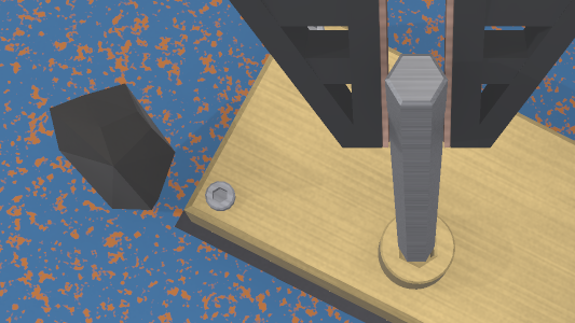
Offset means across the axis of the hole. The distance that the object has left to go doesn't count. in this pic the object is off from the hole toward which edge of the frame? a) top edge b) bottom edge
b

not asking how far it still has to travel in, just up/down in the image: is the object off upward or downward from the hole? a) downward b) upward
a

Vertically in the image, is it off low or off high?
Low

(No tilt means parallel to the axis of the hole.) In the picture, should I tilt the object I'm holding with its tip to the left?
Yes

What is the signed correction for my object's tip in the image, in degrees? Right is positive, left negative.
-5°

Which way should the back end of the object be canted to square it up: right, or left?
It should be canted right.

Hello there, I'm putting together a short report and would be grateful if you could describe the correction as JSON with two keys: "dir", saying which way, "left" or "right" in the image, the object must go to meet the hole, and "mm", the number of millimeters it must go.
{"dir": "right", "mm": 1.6}

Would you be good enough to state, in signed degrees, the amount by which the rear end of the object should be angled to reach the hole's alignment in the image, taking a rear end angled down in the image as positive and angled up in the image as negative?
+2°

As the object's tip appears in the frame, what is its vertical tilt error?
Tip tilted down
